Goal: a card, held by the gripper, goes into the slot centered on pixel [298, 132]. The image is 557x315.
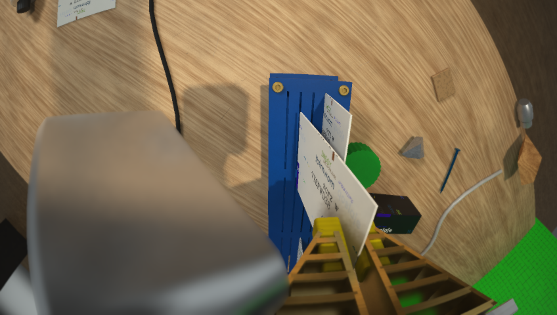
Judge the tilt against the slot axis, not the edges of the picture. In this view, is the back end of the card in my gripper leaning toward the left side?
No

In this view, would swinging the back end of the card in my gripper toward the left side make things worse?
No

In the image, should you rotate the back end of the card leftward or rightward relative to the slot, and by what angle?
Leftward, 8°

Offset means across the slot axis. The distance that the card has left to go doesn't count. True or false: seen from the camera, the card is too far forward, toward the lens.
False

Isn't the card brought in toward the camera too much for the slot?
No

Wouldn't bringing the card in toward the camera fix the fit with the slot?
Yes

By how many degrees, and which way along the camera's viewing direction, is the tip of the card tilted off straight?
6° toward the camera

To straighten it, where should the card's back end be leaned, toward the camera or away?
It should be leaned toward the camera.

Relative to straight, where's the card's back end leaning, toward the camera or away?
It's leaning away from the camera.

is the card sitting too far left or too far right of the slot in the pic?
too far left

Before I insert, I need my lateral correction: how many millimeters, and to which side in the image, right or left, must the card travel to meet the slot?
3.1 mm, right
